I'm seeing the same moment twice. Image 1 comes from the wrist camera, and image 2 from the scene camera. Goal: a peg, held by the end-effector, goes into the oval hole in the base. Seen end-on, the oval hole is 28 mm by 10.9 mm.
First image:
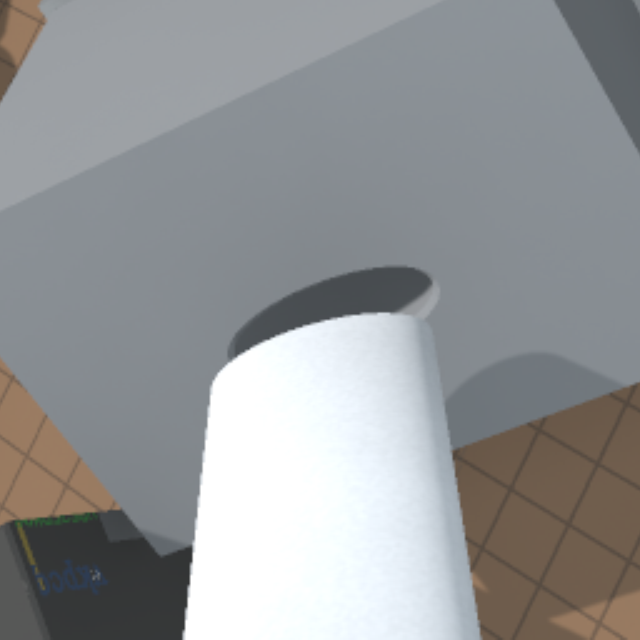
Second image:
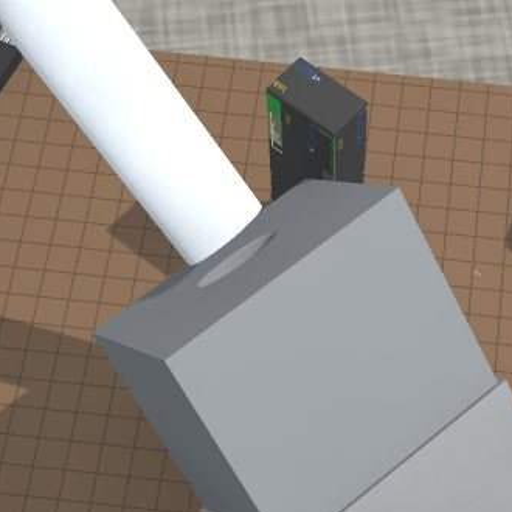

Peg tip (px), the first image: x=321, y=362
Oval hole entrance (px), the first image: x=331, y=323
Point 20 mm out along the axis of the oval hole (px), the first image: x=317, y=435
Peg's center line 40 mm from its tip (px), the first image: x=325, y=594
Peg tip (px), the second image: x=225, y=235
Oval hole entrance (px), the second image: x=237, y=258
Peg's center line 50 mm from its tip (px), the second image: x=121, y=99
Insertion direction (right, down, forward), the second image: [0.45, 0.77, 0.45]
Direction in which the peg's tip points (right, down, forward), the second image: [0.52, 0.66, 0.54]
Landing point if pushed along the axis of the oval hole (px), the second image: x=239, y=258
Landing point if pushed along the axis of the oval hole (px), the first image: x=326, y=318
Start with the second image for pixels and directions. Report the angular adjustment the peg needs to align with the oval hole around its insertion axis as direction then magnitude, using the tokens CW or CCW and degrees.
CCW 11.0
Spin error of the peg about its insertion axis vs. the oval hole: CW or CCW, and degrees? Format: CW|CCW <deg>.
CW 11.0
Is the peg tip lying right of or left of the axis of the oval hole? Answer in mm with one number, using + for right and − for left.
0.4
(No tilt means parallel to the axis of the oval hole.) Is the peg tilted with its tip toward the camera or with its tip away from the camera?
It's tilted 6.5° with its tip away from the camera.
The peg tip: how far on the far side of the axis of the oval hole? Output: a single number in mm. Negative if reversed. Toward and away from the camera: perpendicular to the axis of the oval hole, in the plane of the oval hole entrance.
-0.8
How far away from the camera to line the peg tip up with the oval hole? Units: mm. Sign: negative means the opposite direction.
0.8
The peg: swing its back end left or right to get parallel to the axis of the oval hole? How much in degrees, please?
Right, 6.7°
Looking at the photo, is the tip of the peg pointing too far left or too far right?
It's pointing too far right.
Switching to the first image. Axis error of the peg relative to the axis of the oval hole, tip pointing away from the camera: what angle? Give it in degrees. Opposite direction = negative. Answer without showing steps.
8.2
